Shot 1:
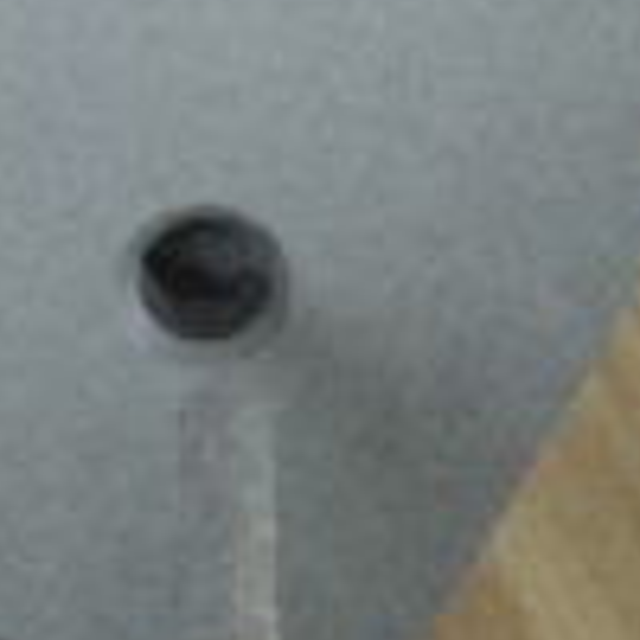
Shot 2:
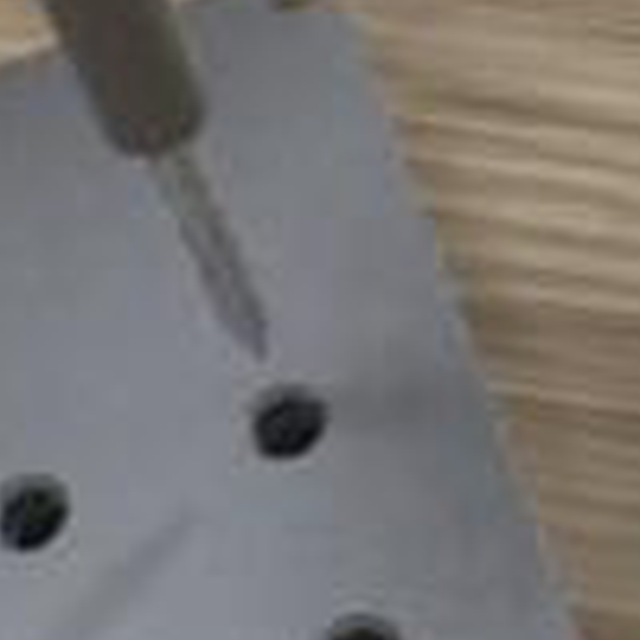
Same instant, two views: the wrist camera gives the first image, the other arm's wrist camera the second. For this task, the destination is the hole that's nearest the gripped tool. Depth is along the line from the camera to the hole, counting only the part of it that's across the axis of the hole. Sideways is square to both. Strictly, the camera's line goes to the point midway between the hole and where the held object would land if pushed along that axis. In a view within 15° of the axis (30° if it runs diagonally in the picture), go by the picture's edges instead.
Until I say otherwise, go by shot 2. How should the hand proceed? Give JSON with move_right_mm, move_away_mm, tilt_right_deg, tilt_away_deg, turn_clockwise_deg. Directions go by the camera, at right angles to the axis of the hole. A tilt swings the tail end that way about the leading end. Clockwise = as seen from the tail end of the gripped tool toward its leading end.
{"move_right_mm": -0.8, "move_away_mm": -0.5, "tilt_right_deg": 0, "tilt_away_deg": 0, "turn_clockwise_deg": 0}
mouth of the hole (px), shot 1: (203, 287)
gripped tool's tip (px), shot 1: (221, 372)
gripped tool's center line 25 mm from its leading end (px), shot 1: (224, 597)
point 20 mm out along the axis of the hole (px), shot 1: (203, 444)
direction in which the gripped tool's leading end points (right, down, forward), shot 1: [0.02, -0.25, 0.97]
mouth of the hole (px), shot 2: (284, 422)
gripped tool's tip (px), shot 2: (262, 356)
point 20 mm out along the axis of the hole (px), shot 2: (236, 318)
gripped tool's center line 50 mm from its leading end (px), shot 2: (124, 40)
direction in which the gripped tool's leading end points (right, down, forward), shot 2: [0.05, 0.54, 0.84]
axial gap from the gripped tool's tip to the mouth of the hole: 11.7 mm
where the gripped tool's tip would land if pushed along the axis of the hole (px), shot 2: (289, 415)
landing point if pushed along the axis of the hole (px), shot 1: (220, 284)
